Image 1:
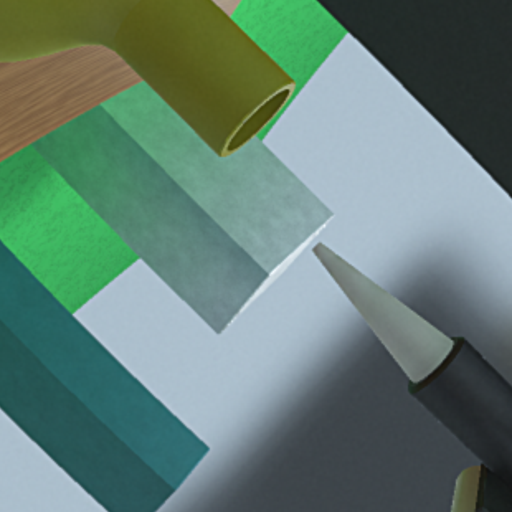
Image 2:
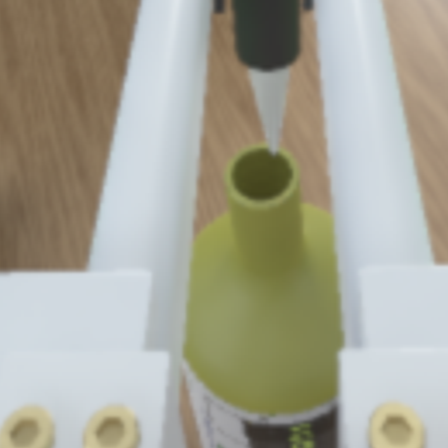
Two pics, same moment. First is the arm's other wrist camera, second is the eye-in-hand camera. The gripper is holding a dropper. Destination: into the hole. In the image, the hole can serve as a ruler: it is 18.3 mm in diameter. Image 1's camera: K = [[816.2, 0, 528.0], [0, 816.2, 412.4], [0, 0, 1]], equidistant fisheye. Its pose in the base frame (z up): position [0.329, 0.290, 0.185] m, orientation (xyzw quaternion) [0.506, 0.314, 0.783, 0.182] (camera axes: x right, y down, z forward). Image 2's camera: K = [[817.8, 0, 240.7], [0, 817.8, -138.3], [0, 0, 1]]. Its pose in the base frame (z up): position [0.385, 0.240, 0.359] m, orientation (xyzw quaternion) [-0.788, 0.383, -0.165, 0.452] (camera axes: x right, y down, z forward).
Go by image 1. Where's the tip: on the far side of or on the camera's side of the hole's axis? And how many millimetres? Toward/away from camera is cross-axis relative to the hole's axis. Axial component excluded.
camera's side, 11 mm
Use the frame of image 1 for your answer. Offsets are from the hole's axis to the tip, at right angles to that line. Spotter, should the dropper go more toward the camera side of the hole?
No
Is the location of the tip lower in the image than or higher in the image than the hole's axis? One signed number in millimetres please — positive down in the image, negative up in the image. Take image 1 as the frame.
+10
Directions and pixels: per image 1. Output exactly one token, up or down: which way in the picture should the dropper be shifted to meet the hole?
up
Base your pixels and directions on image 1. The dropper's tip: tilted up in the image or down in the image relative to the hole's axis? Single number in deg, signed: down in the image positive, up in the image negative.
-0.2
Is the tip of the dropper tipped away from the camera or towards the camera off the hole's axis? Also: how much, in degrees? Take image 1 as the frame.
towards, 3.8°
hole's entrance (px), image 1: [258, 120]
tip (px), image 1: [315, 245]
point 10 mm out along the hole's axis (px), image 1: [290, 152]
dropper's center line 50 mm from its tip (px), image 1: [485, 413]
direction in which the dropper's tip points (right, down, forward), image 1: [-0.66, -0.66, -0.35]
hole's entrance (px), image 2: [261, 174]
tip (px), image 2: [273, 149]
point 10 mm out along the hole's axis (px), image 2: [259, 152]
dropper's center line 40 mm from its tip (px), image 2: [267, 31]
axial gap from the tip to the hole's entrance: 28 mm
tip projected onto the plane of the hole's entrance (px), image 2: [280, 215]
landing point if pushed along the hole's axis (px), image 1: [217, 147]
